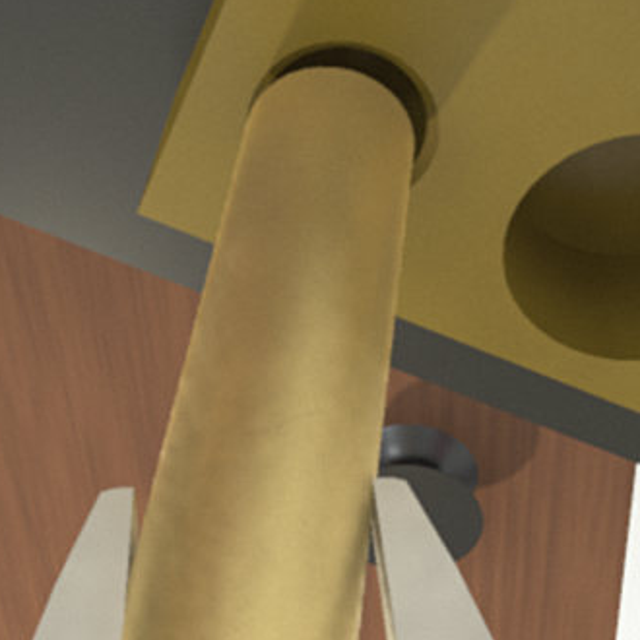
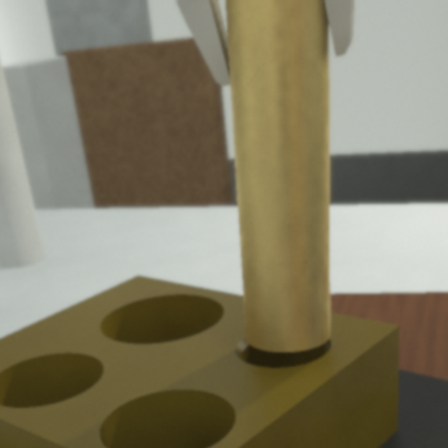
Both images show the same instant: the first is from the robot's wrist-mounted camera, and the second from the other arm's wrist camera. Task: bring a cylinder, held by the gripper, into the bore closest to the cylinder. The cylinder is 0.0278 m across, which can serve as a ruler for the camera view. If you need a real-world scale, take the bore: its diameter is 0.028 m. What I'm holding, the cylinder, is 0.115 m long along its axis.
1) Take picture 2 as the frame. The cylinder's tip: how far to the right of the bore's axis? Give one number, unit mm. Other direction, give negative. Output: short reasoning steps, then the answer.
Tip at (287, 335), bore at (282, 346)
Gap along the axis ≈ 4.0 mm
Pushed straight in, it lands at (288, 346)
Its miss has a component of 5.5 px right
Scale that way ≈ 3.02 px/mm
Offset = 5.5 / 3.02 = 1.8 mm
=> +1.8
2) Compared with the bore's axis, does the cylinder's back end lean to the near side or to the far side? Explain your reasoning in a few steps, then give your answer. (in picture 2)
If it were straight, the cylinder would be seen about 66° from end-on
It's seen about 68° from end-on
Its back end leans 68 - 66 = 2° to the far side, so its tip points to the near side
=> far side
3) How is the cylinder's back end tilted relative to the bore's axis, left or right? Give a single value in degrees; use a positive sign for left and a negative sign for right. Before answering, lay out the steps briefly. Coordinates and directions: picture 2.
Tip at (287, 335)
50 mm back along its center line: (282, 179)
If it were straight, that would be at (277, 181)
The difference has a component of 5.0 px right
At about 3.39 px/mm, that's 5.0 / 3.39 = 1.5 mm
Its back end leans asin(1.5 / 50) = 2° that way, so its tip points left
=> -2
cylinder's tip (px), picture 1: (329, 141)
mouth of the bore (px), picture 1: (342, 129)
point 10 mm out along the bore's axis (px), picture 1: (337, 161)
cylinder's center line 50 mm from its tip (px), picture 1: (292, 341)
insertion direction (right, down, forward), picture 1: [0.12, -0.65, 0.75]
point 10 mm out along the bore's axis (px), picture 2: (281, 318)
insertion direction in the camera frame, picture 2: [0.11, 0.86, 0.49]
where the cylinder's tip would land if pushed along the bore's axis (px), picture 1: (331, 128)
